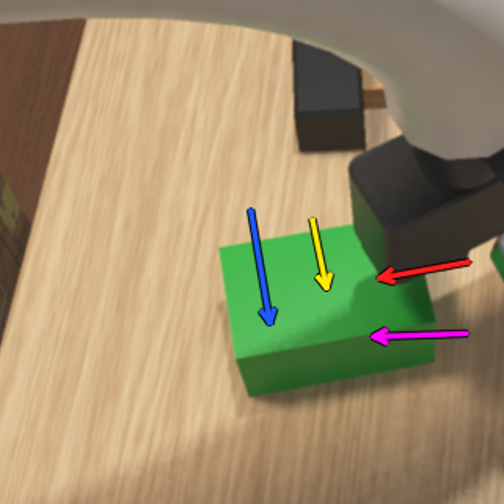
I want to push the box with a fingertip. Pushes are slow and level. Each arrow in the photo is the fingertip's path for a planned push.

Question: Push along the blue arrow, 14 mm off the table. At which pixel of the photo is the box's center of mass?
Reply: [329, 306]

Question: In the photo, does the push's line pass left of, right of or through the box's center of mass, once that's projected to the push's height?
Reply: Left of it

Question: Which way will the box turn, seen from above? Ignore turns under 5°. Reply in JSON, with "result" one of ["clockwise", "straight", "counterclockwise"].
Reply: {"result": "counterclockwise"}
